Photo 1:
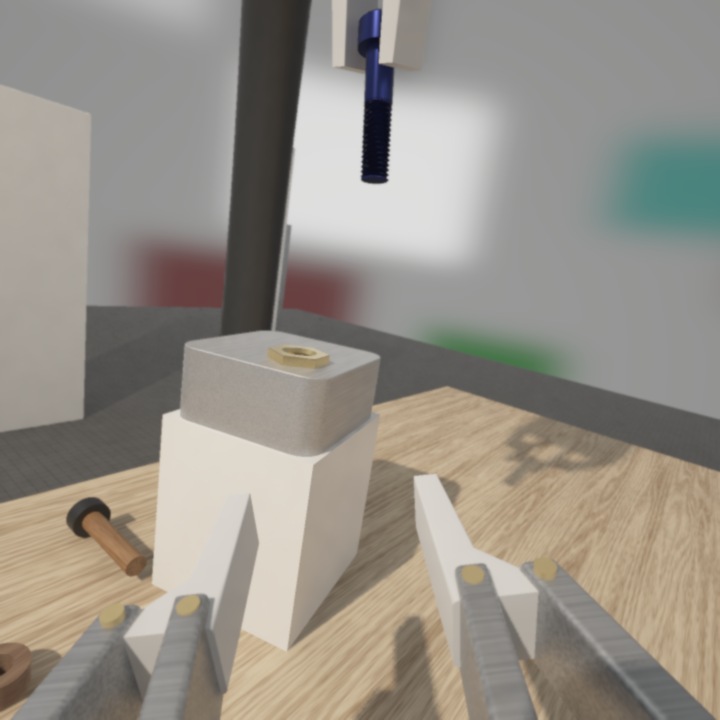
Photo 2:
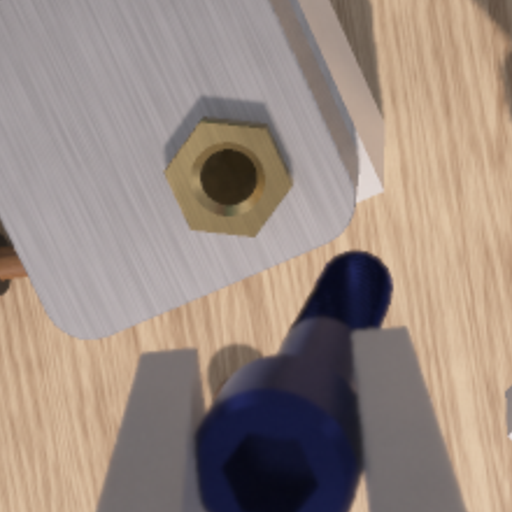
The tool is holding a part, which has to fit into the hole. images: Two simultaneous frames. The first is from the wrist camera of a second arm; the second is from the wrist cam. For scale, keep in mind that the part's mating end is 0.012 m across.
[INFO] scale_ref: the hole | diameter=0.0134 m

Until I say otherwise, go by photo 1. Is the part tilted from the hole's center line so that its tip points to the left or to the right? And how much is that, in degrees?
Right, 6°

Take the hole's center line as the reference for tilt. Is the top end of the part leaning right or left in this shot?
Left.

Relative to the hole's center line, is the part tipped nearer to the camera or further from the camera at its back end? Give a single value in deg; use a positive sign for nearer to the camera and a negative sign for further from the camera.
-5

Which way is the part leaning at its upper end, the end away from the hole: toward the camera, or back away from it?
Back away from it

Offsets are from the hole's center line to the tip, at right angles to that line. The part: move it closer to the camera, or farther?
Farther

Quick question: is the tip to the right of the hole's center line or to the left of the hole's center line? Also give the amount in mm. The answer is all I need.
Right, 22.5 mm

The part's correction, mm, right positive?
-22.5 mm
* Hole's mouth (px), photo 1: [299, 351]
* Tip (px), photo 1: [374, 181]
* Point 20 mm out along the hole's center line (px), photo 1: [304, 310]
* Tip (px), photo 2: [357, 284]
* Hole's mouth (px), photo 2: [227, 179]
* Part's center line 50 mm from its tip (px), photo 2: [289, 433]
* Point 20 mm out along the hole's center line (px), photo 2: [214, 201]
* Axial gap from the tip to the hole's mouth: 79.4 mm
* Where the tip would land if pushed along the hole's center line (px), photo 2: [366, 171]
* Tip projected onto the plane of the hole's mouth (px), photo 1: [346, 368]
